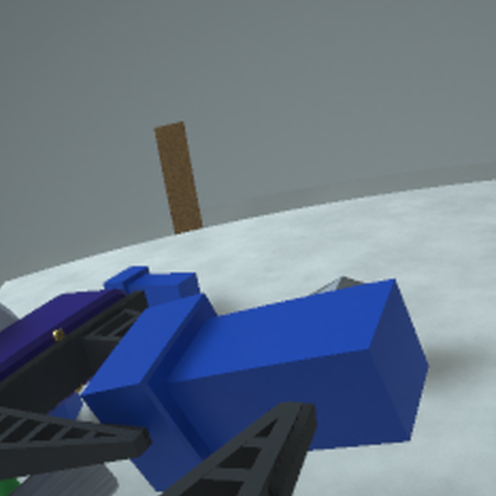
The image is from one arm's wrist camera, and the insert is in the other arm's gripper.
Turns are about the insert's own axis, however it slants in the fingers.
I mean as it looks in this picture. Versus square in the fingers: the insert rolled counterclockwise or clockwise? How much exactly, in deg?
counterclockwise, 13 degrees
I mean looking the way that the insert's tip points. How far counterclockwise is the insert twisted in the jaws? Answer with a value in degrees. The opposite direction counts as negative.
-13
